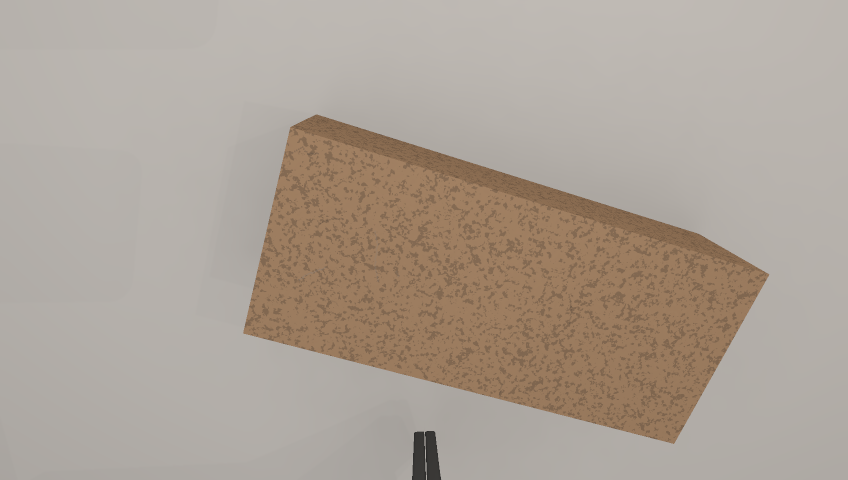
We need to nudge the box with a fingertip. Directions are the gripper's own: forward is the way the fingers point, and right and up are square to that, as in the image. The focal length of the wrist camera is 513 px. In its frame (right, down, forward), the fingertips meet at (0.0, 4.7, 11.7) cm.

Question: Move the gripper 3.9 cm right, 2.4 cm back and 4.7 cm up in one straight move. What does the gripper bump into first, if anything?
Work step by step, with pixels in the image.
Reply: Path of the gripper's tip: (425, 445) to (716, 419)
Height above the table: 0.8 cm to 4.7 cm
Nothing is in the way.
Answer: Nothing

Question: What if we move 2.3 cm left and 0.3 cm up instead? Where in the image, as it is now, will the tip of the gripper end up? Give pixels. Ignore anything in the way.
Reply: (321, 444)

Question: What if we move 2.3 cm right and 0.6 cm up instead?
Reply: (527, 427)
